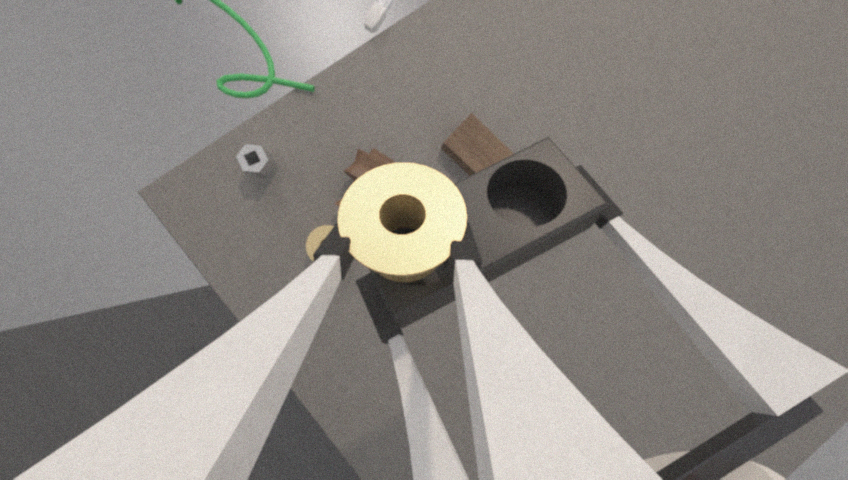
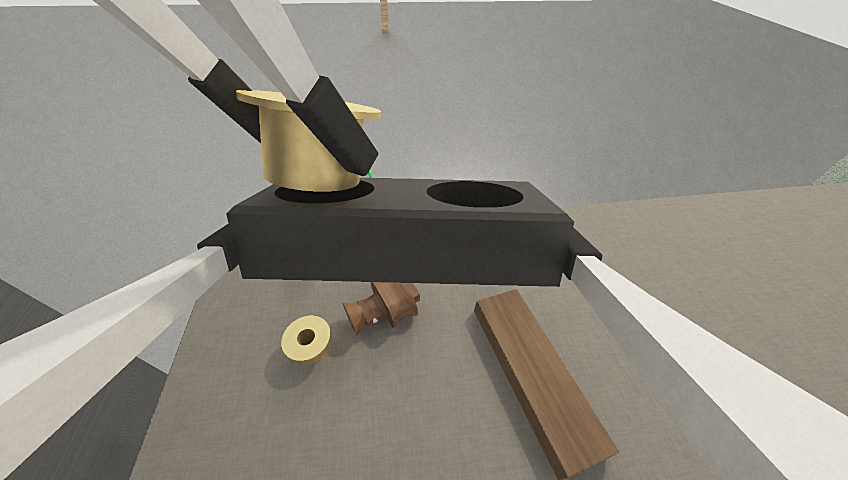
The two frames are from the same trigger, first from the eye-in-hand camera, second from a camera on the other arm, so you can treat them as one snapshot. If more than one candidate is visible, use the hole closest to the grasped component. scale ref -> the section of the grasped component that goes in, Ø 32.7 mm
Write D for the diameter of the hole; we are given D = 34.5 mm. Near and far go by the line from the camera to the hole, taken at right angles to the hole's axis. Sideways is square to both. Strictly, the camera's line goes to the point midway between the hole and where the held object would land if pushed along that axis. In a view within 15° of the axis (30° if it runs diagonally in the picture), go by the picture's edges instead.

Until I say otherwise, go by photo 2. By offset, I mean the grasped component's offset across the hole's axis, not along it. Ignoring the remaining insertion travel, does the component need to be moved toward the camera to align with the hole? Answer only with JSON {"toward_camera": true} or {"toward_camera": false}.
{"toward_camera": true}
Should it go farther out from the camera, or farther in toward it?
Farther in toward the camera, 3.7 mm.
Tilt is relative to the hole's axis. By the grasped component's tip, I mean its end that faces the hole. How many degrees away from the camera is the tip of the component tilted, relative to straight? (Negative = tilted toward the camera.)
3°
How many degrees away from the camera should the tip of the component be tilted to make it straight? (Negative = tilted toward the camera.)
-3°
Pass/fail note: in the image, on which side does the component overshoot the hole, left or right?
Left
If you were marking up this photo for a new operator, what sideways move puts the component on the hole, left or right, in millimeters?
Right, 4.0 mm
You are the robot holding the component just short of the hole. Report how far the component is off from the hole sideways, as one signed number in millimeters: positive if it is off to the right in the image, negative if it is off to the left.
-4.0 mm
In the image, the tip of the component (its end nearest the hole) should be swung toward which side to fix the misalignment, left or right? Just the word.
right
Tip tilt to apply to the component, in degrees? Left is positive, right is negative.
-7°
